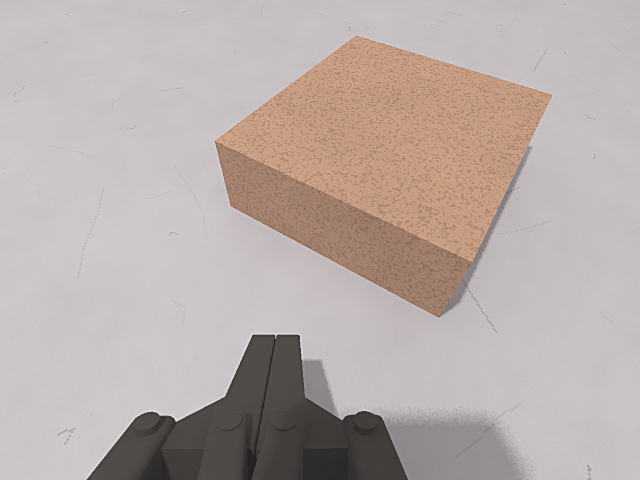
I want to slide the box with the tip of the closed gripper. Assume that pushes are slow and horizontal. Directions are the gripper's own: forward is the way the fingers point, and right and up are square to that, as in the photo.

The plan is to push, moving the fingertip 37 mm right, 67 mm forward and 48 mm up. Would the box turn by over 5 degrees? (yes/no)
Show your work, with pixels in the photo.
The push goes from (276, 351) to (378, 162).
In the photo, it goes mostly up.
The center of mass is at (390, 151). Projected to the push's height, it's at (393, 134).
The push's line passes through the center of mass.
Pushing up, through the center of mass, slides it with almost no turn.
Answer: no

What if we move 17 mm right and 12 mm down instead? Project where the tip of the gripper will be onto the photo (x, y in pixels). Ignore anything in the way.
(334, 386)

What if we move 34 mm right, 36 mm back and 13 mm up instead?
(440, 401)

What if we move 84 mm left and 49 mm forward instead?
(79, 283)
